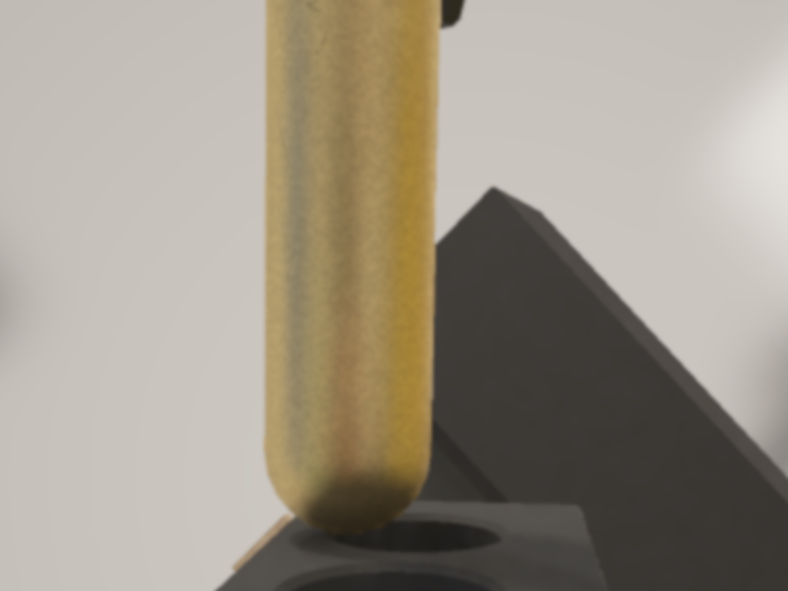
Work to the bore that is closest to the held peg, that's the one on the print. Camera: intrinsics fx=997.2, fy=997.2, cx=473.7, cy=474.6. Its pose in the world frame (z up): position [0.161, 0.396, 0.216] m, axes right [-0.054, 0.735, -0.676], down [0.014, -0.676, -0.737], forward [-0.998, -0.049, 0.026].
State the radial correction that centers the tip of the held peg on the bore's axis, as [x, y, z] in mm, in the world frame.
[-4.8, 8.1, -6.9]
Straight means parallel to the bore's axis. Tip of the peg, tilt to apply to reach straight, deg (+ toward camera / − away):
-3°
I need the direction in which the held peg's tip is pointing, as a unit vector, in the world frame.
[-0.10, -0.70, -0.71]
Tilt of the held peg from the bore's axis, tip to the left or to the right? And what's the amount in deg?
left, 1°
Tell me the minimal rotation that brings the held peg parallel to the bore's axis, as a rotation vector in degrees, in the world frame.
[0, 2, -2]
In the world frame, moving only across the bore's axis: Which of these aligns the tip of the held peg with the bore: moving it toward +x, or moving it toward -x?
-x
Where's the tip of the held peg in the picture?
x=346, y=531
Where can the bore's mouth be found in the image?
x=417, y=531
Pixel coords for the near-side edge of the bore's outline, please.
x=420, y=551
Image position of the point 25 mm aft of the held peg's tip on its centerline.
x=349, y=371
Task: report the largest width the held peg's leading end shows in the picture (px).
33 px
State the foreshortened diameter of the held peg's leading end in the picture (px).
6 px
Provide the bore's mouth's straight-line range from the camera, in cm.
16.1 cm
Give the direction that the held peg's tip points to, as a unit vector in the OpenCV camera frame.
[-0.03, 0.99, 0.12]
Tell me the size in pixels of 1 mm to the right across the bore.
6.2
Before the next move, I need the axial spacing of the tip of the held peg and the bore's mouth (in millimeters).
1 mm
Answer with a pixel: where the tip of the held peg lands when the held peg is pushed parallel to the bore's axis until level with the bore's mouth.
x=346, y=535
